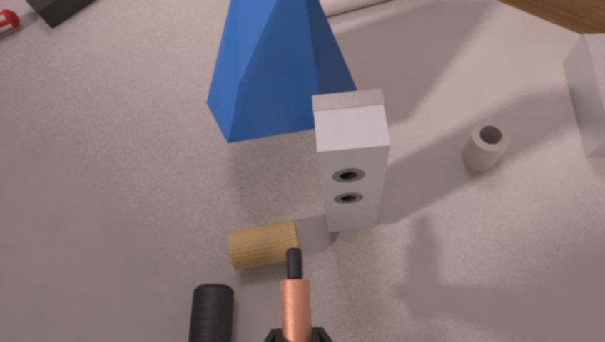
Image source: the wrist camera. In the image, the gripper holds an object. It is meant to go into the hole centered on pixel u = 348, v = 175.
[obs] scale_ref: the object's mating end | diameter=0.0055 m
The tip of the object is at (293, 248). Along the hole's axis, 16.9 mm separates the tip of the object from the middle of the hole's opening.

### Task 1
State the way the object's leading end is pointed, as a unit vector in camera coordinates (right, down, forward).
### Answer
[-0.05, -0.94, 0.34]
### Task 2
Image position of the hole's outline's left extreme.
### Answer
(339, 176)
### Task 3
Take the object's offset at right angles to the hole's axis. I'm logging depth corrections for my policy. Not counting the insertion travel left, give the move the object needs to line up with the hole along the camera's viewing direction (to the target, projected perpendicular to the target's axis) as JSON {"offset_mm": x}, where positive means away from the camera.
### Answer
{"offset_mm": -21}
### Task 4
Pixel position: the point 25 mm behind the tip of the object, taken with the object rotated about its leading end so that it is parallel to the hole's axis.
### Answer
(297, 323)
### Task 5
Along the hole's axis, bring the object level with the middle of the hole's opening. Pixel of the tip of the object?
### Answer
(291, 203)
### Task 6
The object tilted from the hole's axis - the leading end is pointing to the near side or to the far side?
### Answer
near side
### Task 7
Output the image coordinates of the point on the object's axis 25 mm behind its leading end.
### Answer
(296, 324)
